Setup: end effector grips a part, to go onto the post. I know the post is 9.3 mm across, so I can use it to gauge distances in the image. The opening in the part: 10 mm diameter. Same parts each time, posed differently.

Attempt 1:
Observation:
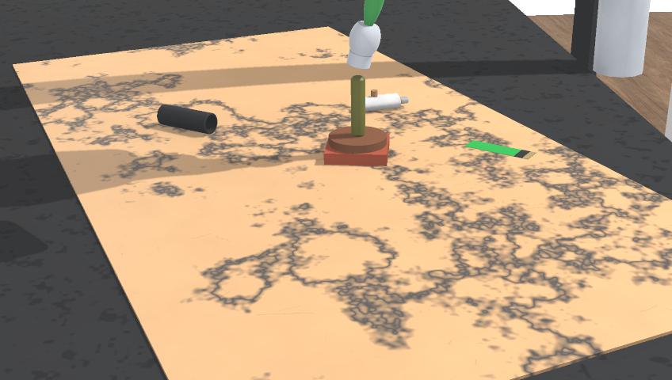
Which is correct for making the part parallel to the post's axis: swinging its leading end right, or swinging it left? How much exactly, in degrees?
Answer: 13.9° right
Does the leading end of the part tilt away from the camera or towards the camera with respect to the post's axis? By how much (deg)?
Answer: 3.2° away
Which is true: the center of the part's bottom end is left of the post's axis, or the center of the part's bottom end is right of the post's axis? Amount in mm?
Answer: 0.1 mm right
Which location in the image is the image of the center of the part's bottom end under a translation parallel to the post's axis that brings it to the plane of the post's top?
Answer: (358, 76)
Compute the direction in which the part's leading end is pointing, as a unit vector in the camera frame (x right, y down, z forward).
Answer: [-0.22, 0.87, 0.44]
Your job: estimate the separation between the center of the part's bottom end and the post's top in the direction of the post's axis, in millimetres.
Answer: 7.7

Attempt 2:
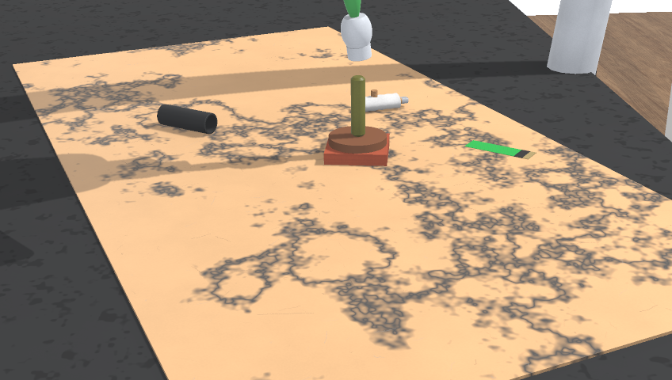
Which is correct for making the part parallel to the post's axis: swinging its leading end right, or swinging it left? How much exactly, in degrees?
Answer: 7.0° left
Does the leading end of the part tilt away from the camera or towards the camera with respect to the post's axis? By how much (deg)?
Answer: 4.7° away
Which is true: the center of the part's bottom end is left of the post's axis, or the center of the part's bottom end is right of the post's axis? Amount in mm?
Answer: 1.3 mm right
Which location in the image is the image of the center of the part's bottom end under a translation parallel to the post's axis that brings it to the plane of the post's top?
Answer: (360, 76)
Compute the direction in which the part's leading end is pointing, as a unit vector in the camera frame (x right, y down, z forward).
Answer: [0.14, 0.88, 0.46]
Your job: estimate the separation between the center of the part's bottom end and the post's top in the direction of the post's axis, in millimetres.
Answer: 12.8

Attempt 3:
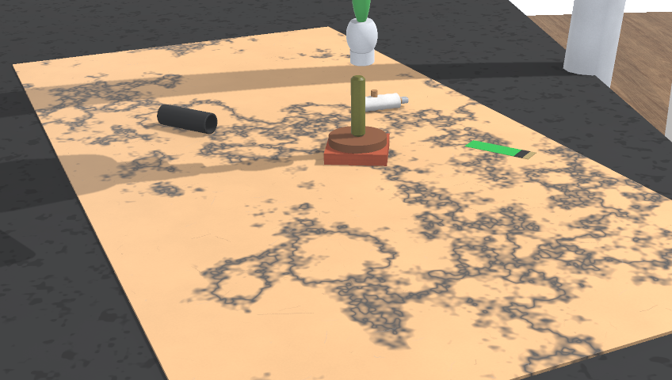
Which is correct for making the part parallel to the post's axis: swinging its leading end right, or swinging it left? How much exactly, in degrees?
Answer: 0.8° left
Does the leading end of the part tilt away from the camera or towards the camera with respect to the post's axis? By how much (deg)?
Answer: 4.9° away
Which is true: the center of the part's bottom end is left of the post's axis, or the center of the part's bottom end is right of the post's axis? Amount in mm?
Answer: 2.7 mm right
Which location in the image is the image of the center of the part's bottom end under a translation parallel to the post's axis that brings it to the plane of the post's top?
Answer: (362, 78)
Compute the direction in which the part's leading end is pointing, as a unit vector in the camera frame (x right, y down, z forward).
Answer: [0.03, 0.88, 0.47]
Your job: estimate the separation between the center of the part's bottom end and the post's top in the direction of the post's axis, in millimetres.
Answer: 10.6

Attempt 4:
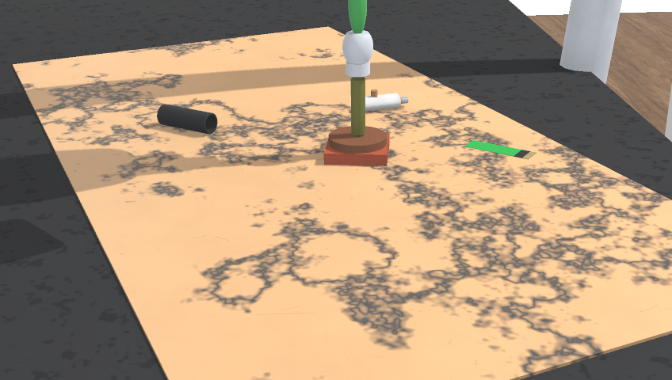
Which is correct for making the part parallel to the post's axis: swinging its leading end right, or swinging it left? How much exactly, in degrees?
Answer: 0.0°
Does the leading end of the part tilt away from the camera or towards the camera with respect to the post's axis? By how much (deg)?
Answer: 0.0°
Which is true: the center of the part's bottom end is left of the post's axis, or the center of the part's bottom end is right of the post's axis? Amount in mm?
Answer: 0.0 mm
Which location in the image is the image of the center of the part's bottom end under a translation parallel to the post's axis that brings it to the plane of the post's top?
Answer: (358, 76)
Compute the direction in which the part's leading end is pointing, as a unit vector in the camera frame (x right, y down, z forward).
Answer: [0.01, 0.92, 0.40]
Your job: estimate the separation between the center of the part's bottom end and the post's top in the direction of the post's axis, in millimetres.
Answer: 1.7

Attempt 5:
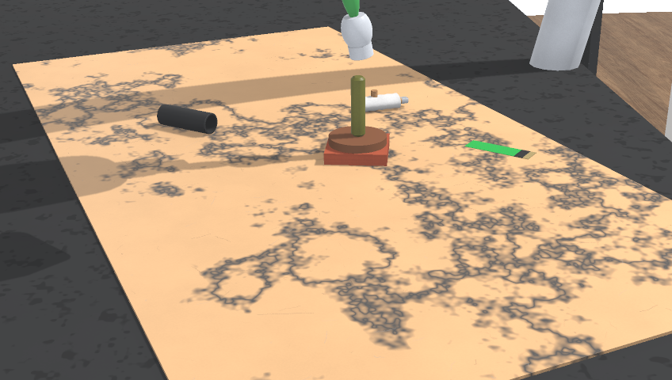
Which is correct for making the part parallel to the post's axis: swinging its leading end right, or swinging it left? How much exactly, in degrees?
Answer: 10.4° left
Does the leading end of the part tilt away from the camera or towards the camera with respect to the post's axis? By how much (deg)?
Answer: 4.7° away
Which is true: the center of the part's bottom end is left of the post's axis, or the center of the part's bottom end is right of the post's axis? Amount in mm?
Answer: 2.5 mm right
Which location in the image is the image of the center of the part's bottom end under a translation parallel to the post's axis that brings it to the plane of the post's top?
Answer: (361, 75)
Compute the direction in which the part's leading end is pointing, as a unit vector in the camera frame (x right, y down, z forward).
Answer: [0.20, 0.87, 0.46]
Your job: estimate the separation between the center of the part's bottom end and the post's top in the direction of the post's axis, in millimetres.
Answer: 12.9

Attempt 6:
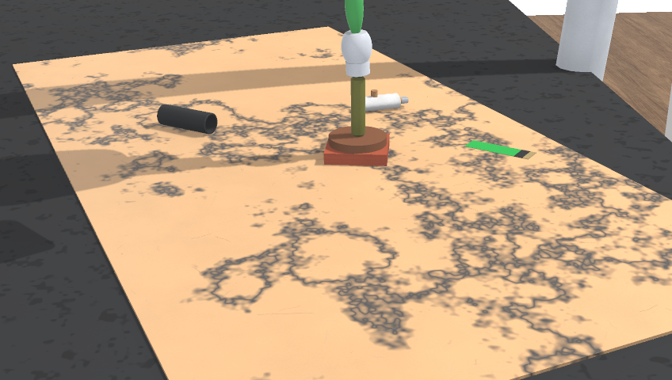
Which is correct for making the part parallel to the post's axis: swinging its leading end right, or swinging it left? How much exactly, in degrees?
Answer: 3.0° left
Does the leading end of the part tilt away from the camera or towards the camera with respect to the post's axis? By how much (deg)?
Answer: 0.8° away
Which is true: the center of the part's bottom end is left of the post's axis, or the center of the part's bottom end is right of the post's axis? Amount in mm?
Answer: 0.1 mm right
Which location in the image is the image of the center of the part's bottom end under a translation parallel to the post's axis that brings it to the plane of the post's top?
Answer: (358, 76)
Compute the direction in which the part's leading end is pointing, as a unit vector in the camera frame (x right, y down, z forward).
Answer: [0.07, 0.91, 0.41]
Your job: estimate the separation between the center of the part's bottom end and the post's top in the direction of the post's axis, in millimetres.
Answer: 2.0
